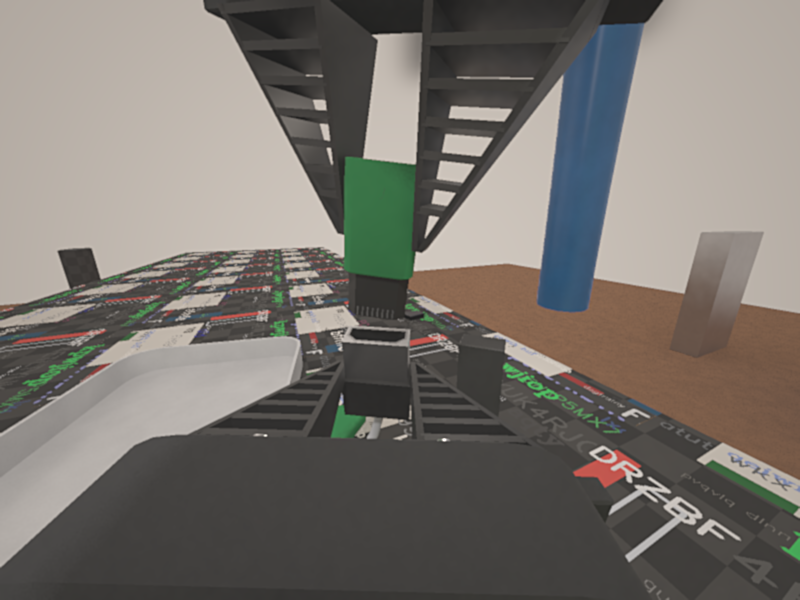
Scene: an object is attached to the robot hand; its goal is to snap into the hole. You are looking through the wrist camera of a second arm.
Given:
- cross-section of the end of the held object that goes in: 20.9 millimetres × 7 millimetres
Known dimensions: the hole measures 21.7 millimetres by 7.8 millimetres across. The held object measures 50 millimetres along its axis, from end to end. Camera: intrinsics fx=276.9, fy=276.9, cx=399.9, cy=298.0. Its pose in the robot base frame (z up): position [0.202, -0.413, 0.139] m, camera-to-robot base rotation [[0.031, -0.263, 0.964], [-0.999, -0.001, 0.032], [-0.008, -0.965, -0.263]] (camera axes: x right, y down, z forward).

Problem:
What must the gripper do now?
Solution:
Swing the object's rear end 5 deg left, pivoting on its tip. Then push it straight in.
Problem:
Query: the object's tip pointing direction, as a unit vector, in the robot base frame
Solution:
[0.21, 0.11, -0.97]
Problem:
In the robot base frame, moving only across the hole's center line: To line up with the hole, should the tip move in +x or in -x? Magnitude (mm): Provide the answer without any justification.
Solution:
0 mm
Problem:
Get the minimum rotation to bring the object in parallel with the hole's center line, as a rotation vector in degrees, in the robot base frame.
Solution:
[-5, 0, -1]
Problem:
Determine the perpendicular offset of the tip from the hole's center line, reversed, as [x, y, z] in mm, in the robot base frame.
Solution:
[0.1, 0.0, 0.0]
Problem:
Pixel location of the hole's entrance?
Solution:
(377, 335)
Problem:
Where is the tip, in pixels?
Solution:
(376, 313)
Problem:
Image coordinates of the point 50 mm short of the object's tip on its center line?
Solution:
(386, 163)
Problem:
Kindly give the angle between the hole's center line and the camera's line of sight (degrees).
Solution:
55 deg
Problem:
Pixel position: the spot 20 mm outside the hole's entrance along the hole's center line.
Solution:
(375, 288)
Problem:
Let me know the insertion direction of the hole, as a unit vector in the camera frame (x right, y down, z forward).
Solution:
[-0.01, 0.89, 0.45]
